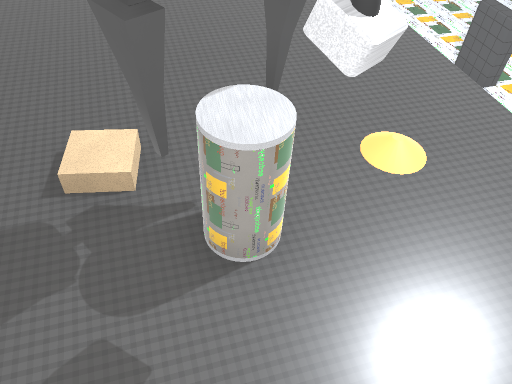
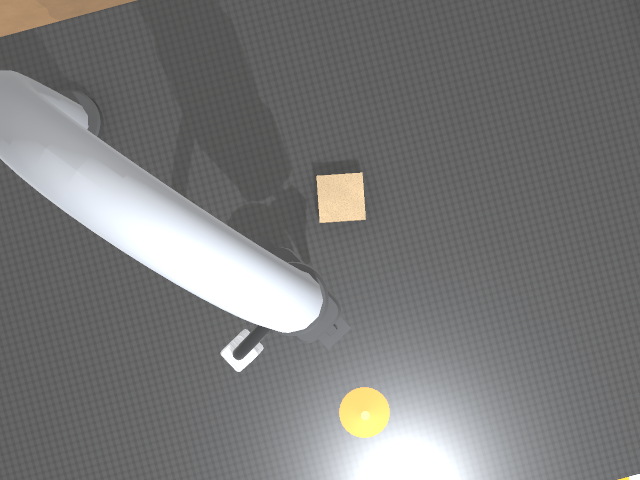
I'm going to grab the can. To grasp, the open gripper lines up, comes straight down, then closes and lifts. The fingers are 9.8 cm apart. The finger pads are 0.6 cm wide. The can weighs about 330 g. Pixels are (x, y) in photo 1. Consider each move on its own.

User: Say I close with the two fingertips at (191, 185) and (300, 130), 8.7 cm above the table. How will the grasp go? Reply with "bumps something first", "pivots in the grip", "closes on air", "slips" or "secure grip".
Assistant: secure grip

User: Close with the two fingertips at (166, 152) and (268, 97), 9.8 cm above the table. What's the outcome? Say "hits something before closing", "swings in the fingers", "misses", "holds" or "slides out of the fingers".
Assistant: slides out of the fingers

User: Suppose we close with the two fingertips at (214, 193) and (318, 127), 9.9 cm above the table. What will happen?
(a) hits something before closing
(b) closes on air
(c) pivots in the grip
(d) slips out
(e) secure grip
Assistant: d

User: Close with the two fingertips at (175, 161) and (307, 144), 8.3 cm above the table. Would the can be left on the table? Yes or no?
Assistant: No

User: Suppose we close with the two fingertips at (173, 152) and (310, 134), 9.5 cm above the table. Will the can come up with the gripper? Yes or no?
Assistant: Yes

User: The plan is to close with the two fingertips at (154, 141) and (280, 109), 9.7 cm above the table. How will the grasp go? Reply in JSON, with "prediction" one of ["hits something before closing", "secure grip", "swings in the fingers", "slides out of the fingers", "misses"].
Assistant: {"prediction": "slides out of the fingers"}

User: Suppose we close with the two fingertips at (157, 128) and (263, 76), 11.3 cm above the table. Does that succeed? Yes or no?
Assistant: No

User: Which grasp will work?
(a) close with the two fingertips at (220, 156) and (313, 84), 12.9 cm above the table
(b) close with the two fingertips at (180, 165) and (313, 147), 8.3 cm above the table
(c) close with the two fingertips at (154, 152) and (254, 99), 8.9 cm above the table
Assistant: (b)

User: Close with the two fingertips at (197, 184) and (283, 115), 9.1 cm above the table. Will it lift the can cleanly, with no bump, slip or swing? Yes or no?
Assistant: Yes

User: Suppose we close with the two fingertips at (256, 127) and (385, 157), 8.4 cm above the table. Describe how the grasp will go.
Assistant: A finger hits the can on the way in.
